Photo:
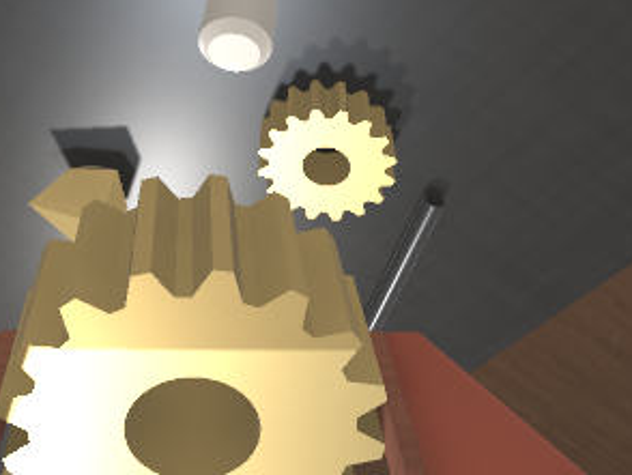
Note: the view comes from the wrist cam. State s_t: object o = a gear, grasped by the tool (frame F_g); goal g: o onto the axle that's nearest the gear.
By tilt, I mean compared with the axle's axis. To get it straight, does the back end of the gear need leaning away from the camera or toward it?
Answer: Away from the camera
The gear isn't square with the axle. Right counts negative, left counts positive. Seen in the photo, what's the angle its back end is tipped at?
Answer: -7°
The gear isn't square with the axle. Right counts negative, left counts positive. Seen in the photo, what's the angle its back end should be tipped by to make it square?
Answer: 7°
